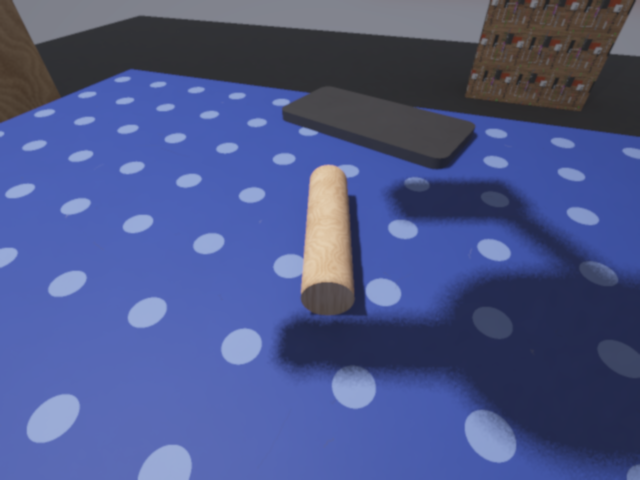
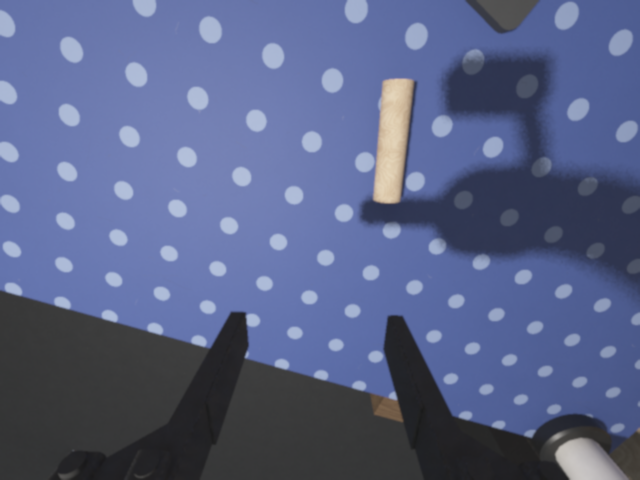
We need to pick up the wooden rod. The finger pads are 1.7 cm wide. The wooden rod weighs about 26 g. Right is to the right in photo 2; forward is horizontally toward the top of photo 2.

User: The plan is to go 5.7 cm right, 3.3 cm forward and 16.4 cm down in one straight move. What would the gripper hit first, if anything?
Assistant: Nothing
